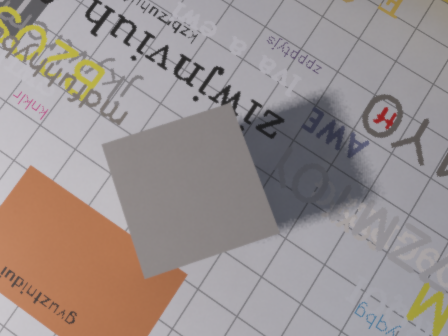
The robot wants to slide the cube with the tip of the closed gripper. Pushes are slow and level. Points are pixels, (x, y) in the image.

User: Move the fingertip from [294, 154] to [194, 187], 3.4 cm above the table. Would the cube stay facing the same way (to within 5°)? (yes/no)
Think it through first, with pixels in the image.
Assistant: In the image, it goes mostly left.
The center of mass is at [181, 194].
The push's line passes through the center of mass.
Pushing left, through the center of mass, slides it with almost no turn.
Answer: yes
